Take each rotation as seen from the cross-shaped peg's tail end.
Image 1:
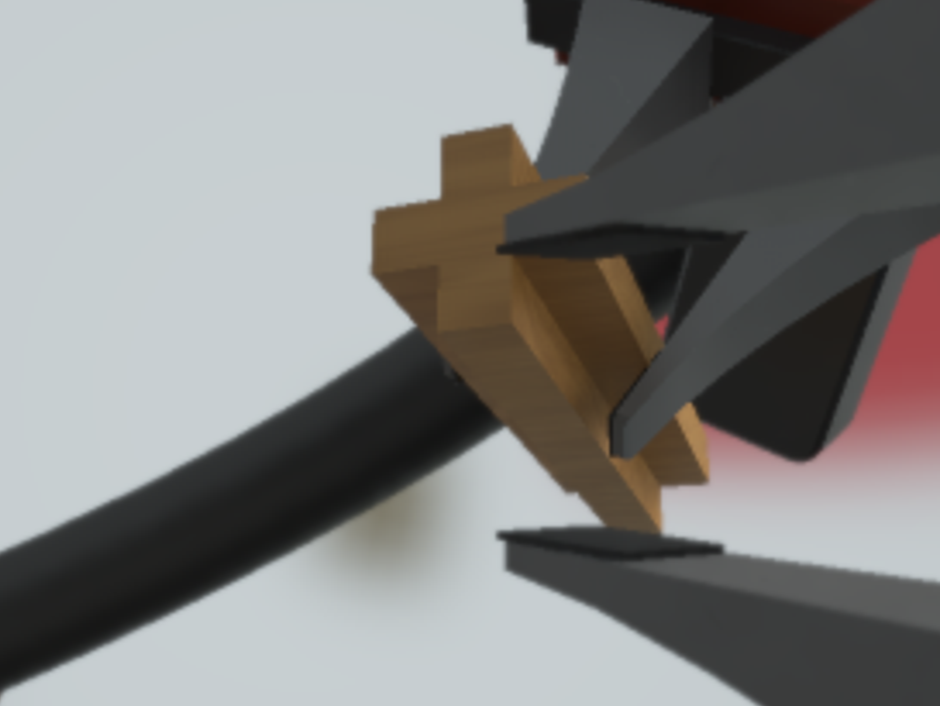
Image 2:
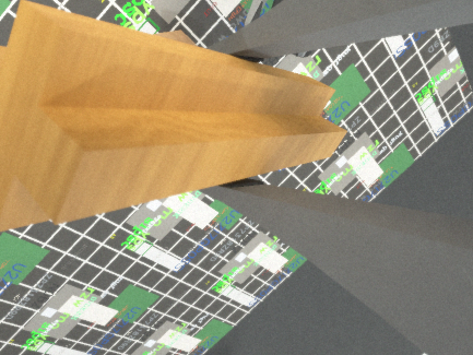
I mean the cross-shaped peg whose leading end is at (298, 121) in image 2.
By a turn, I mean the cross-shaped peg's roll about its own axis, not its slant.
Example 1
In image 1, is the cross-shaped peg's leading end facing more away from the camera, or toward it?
Toward
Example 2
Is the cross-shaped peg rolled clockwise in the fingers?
Yes
